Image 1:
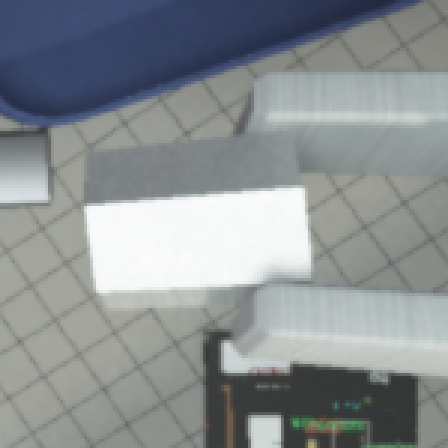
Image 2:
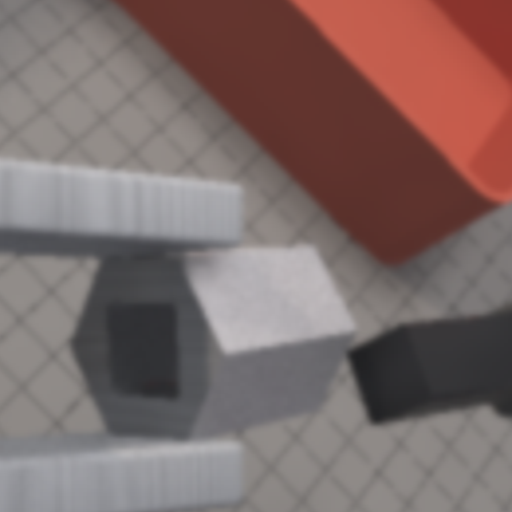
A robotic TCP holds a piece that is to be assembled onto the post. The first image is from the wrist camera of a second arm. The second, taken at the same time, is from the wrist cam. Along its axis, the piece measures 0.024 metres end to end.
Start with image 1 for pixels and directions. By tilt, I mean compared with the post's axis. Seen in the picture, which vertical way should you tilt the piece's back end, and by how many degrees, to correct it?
Down, 4°
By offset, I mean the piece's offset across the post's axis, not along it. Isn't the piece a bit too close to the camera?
No
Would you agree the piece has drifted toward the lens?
No
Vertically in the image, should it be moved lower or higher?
Higher
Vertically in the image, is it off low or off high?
Low
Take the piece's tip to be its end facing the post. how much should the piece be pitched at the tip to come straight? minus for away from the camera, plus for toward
+6°
